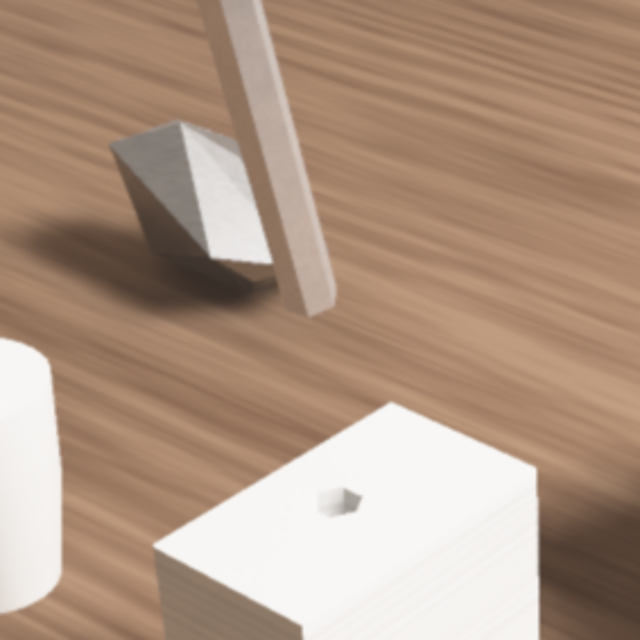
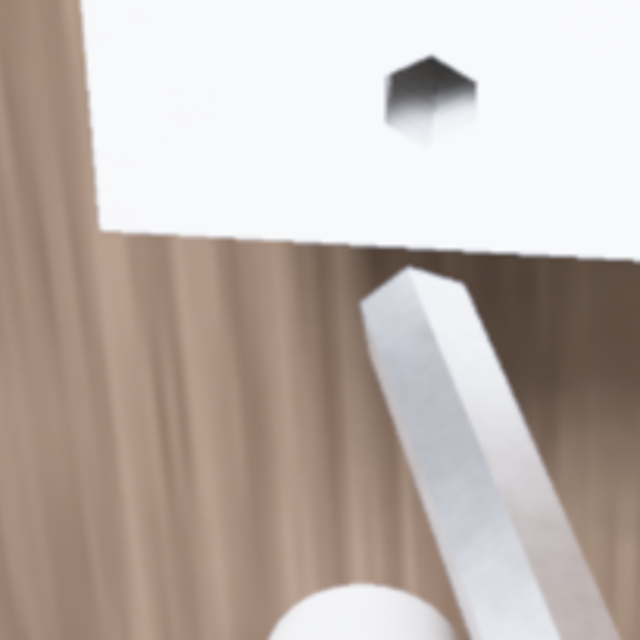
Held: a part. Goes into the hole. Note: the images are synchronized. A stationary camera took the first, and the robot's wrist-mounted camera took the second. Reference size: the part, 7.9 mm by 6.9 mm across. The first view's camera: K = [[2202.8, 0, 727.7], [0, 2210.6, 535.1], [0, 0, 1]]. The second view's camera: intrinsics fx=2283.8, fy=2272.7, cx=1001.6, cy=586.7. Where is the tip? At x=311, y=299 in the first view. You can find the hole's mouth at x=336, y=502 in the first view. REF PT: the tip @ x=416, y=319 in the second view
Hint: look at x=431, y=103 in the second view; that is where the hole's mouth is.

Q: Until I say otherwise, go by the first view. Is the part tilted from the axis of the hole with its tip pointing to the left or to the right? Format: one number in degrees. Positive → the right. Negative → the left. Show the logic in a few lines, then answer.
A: Tip at x=311, y=299
30 mm back along its center line: x=262, y=122
If it were straight, that would be at x=295, y=101
The difference has a component of 34.1 px to the left
At about 7.69 px/mm, that's 34.1 / 7.69 = 4.4 mm
Its rear end leans asin(4.4 / 30) = 8° that way, so its tip points to the right
Answer: 8
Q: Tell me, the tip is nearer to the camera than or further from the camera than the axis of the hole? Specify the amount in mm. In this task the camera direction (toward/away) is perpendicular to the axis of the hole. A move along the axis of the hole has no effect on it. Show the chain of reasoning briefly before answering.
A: The first view: tip at x=311, y=299, hole at x=336, y=502
The second view: tip at x=416, y=319, hole at x=431, y=103
Let g be the gap along the axis, d the offset away from the first view's camera, and s the offset to the right in the first view
s ≈ -1.3 mm
In the first view it looks 28.7 mm out along the axis: 0.83 g + 0.56 d = 28.7
In the second view it looks 0.4 mm across the axis (right is positive): -0.63 d - 0.78 s = 0.4
Solving: g = 33.9 mm, d = 1.0 mm
Answer: 1.0 mm further
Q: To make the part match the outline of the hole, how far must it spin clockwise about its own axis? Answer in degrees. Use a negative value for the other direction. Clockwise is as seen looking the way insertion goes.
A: 8
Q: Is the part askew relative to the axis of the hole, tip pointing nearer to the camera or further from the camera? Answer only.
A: further
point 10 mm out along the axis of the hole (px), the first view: x=332, y=445
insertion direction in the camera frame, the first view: [-0.04, 0.82, 0.58]
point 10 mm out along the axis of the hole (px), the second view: x=426, y=154
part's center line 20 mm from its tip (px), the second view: x=475, y=466
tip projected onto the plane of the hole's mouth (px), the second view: x=434, y=122
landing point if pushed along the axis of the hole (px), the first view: x=327, y=499
